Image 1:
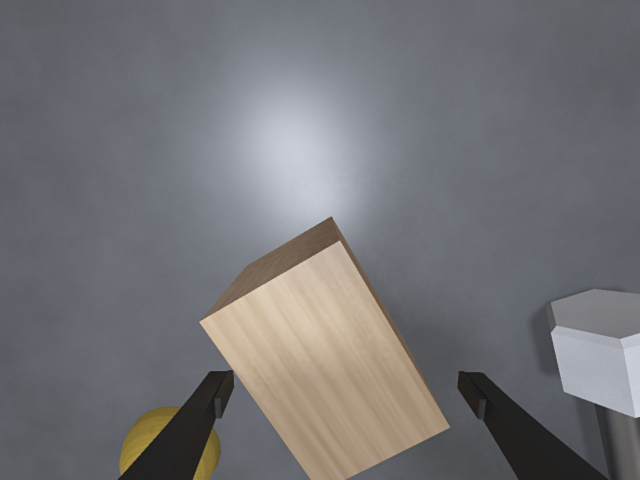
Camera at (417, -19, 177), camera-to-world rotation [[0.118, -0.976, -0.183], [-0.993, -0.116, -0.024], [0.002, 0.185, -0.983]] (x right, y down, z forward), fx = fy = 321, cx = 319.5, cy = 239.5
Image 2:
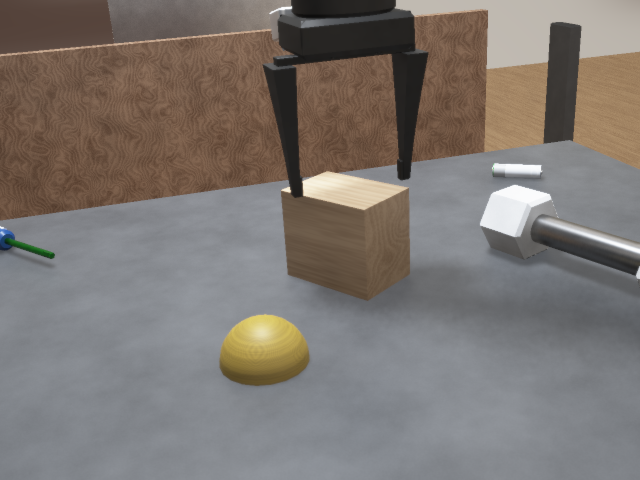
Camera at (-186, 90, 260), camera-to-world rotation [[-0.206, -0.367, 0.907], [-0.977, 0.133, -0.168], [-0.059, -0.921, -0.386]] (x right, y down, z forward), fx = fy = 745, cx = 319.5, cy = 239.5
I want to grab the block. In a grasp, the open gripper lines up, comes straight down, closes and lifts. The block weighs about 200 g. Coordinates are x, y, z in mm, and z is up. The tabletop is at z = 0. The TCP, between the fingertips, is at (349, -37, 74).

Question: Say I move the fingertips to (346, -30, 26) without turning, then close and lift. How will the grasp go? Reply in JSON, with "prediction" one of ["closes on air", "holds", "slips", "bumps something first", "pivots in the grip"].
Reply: {"prediction": "holds"}

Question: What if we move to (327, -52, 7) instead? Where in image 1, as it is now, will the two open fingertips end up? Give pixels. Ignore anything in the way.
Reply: (288, 344) and (427, 344)

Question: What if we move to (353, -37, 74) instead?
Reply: (235, 365) and (460, 366)
